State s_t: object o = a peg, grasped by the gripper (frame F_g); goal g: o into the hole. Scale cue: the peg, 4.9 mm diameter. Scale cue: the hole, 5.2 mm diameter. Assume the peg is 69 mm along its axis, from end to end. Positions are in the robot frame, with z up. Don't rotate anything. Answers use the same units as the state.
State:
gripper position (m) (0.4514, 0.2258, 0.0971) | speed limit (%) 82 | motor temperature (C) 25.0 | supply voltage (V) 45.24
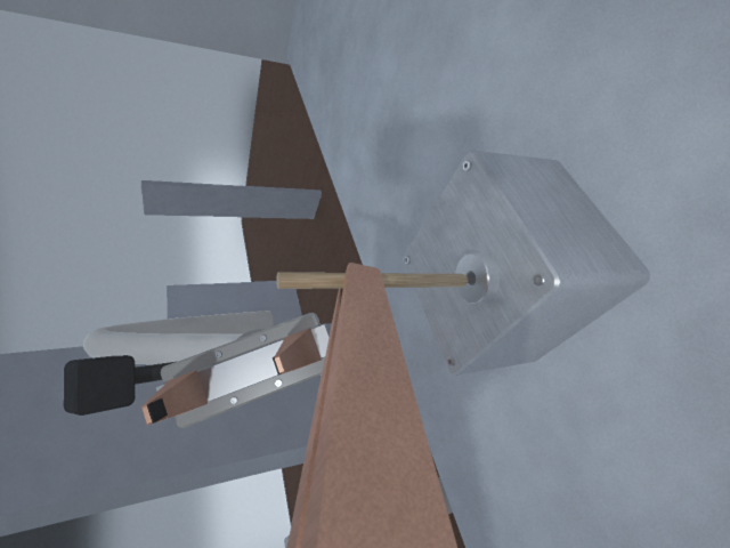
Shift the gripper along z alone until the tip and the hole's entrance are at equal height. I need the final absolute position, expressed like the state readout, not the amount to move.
(0.4514, 0.2258, 0.0944)
